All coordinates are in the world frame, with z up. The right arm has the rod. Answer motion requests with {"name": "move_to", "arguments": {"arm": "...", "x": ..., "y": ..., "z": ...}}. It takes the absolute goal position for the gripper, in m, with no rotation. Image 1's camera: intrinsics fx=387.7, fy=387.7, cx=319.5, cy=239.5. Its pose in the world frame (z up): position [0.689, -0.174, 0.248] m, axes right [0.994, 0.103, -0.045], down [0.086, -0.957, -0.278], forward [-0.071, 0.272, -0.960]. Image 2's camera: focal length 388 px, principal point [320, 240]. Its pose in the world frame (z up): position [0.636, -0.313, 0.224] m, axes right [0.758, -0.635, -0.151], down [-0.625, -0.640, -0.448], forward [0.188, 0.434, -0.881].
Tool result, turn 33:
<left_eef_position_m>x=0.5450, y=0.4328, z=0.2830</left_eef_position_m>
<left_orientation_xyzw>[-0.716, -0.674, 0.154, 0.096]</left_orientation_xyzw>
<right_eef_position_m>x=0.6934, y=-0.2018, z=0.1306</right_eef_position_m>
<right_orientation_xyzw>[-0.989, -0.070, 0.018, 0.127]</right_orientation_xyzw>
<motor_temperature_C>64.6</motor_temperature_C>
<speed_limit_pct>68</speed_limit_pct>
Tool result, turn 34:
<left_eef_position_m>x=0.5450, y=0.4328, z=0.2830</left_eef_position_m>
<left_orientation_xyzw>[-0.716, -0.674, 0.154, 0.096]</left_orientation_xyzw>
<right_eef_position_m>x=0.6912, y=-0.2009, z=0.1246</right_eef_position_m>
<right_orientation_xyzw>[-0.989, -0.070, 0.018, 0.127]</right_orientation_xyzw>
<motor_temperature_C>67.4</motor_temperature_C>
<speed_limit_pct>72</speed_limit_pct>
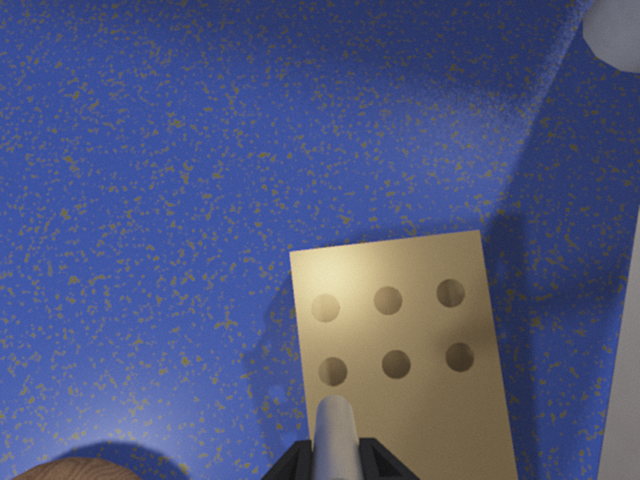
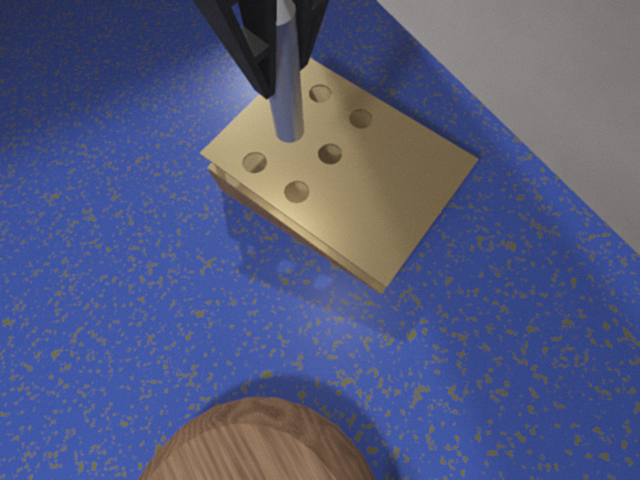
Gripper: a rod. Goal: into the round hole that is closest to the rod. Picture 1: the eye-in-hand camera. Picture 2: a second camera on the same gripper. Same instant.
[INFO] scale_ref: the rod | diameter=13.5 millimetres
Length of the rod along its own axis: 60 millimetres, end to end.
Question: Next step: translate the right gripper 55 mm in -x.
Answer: {"name": "move_to", "arguments": {"arm": "right", "x": 0.6362, "y": -0.2009, "z": 0.1246}}

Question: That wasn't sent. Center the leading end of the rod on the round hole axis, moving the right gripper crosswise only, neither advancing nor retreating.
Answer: {"name": "move_to", "arguments": {"arm": "right", "x": 0.6912, "y": -0.2007, "z": 0.1246}}
